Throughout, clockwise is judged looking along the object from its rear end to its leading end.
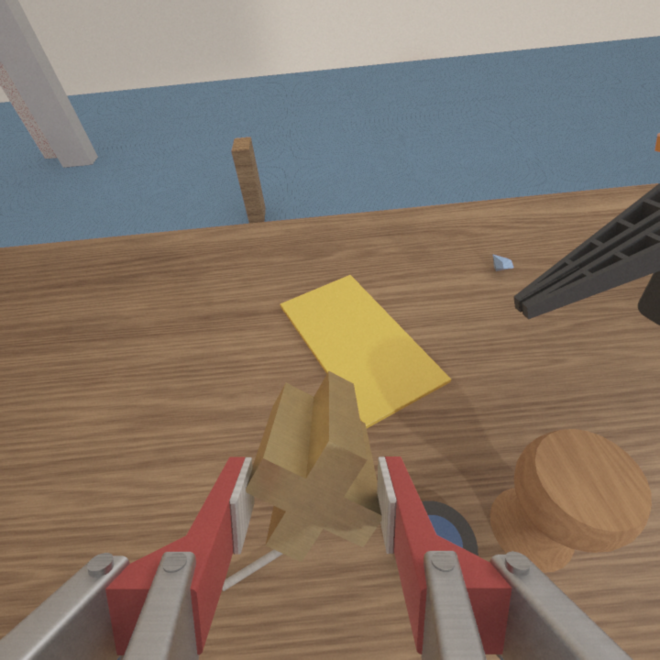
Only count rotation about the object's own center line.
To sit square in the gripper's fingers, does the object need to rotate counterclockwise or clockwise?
counterclockwise

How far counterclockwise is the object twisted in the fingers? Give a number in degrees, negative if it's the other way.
-29
